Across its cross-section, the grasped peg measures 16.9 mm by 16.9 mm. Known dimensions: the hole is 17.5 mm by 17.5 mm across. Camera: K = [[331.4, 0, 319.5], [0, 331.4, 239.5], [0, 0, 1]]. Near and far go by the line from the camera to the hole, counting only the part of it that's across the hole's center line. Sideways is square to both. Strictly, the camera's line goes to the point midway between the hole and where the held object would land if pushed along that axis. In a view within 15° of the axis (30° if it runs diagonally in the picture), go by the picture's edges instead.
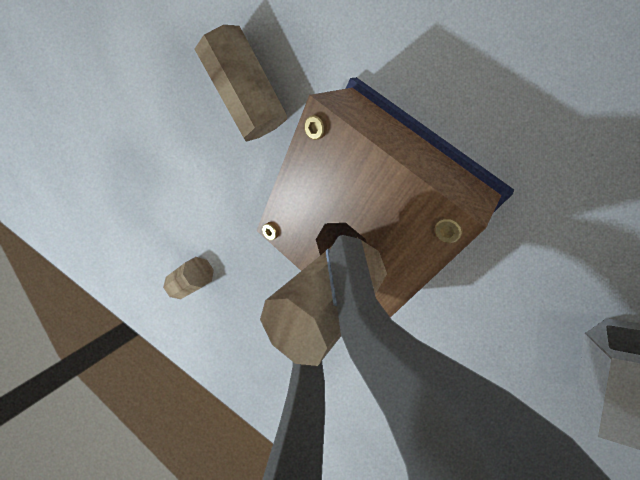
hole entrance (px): (342, 250)
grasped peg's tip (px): (357, 265)
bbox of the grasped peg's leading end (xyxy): [331, 238, 385, 291]
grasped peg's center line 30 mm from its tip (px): (296, 327)
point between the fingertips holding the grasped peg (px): (321, 274)
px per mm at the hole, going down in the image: 3.4
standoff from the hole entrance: 0 mm
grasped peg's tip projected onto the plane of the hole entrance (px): (358, 265)

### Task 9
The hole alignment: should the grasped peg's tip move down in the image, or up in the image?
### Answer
up

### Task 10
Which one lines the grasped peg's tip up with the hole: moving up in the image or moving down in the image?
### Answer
up

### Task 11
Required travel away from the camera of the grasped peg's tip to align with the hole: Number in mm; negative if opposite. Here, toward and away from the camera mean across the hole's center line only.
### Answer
1

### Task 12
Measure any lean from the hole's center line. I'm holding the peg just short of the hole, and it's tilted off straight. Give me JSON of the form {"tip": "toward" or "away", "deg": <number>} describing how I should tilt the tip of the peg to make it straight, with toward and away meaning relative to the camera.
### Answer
{"tip": "toward", "deg": 2}

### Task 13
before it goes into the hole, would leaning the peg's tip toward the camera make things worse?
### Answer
no
